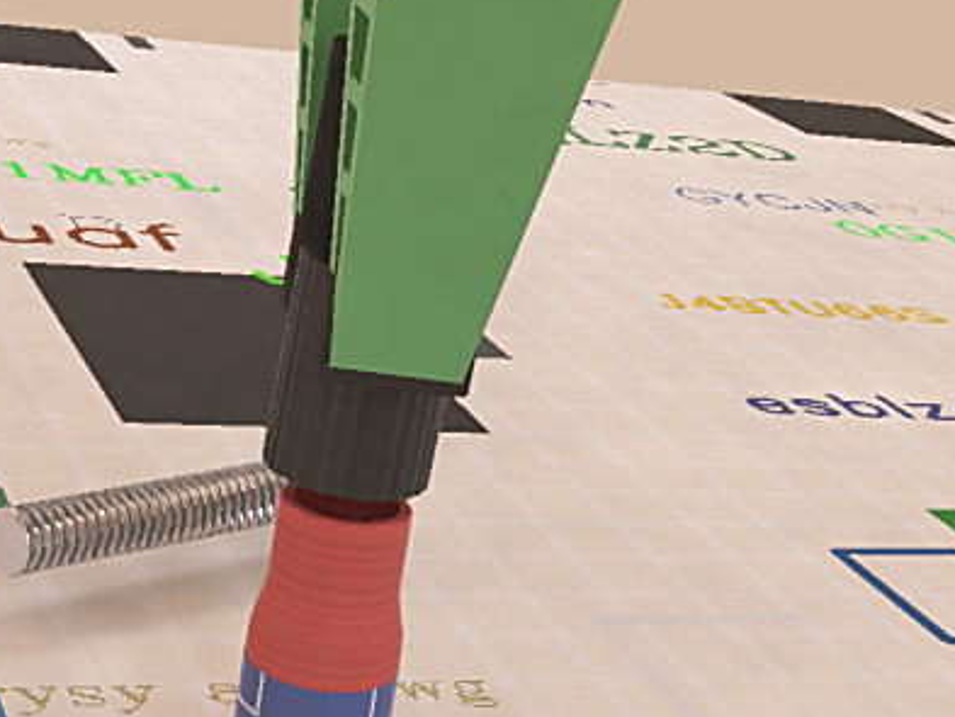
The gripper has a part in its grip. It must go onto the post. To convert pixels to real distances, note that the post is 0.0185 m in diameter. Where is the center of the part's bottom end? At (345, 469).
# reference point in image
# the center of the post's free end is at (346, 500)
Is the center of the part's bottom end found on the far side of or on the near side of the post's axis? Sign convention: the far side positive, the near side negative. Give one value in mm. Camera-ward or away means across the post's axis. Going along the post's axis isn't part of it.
4
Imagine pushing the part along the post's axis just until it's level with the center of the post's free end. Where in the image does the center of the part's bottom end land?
(341, 490)
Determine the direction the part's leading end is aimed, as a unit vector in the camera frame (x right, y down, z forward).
[-0.20, 0.96, 0.22]
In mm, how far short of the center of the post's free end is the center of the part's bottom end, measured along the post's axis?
3 mm
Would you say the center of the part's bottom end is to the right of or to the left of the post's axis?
Left
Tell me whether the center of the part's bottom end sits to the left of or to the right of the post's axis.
Left
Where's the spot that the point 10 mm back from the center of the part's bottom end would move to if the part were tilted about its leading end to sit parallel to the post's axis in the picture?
(356, 400)
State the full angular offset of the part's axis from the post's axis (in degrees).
2°
